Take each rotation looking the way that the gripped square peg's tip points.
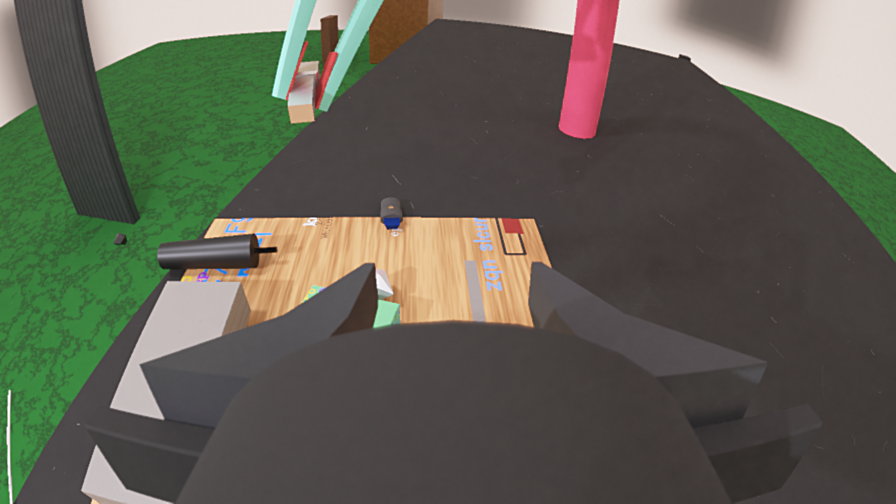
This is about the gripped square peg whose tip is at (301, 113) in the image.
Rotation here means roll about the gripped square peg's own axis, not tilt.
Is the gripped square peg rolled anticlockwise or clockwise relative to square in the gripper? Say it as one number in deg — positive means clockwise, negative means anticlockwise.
+31
